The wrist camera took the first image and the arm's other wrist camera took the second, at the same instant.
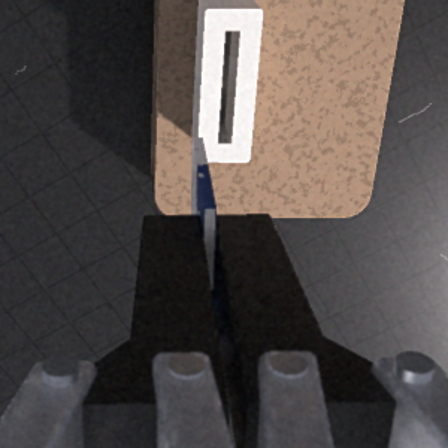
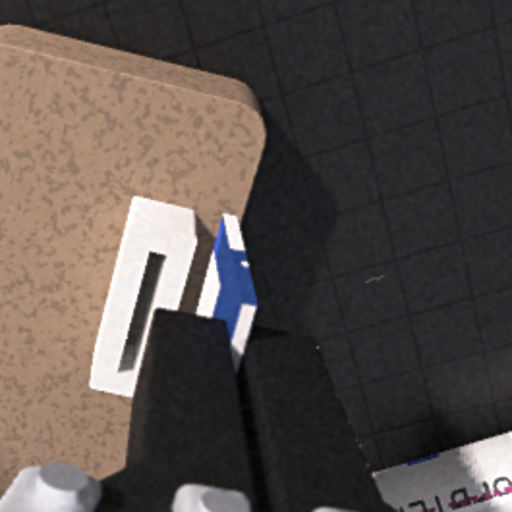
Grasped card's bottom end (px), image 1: (196, 192)
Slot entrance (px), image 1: (228, 89)
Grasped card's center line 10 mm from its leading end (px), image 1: (199, 213)
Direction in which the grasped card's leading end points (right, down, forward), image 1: [0.00, -0.49, 0.87]
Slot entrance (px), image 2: (141, 315)
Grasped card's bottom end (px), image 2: (210, 284)
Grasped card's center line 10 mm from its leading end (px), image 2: (215, 312)
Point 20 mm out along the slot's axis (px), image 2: (138, 369)
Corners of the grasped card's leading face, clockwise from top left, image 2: (223, 213), (236, 215), (199, 351), (186, 348)
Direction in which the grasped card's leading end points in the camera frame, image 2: [0.00, -0.49, 0.87]
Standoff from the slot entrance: 17.4 mm
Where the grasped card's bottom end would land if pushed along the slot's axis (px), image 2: (207, 243)
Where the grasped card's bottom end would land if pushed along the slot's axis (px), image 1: (188, 159)
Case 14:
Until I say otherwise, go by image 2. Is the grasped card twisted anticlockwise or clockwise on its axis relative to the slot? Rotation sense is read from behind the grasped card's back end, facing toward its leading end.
Anticlockwise
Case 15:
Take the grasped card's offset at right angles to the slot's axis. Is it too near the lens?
Yes
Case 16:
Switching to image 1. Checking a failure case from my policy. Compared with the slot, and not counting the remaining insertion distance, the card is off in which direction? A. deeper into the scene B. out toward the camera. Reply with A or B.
A
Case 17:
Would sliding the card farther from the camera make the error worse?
Yes
